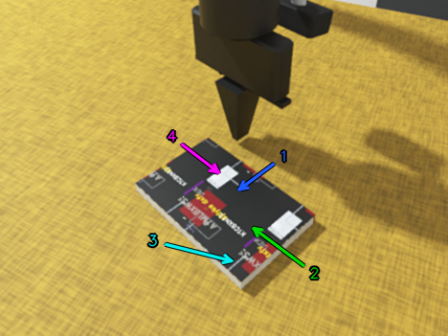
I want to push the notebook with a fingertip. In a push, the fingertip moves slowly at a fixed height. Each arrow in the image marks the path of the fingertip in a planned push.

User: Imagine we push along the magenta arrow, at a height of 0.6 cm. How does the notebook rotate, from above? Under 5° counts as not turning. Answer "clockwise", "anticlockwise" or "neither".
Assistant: clockwise

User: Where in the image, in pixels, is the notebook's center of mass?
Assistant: (222, 202)

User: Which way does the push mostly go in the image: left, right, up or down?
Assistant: right

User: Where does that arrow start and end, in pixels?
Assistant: From (182, 144) to (218, 172)
